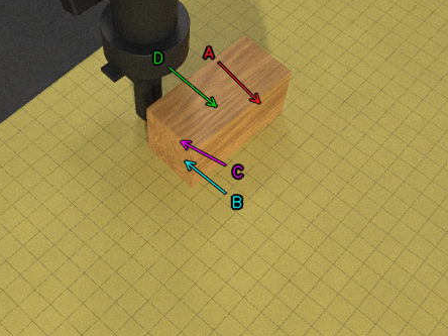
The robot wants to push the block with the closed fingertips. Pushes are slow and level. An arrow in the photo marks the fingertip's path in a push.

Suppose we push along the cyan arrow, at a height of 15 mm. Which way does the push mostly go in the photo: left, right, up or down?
left

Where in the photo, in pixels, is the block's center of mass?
(218, 110)

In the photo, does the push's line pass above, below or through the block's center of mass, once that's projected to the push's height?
Below it

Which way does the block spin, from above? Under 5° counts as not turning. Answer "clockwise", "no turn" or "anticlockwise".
clockwise
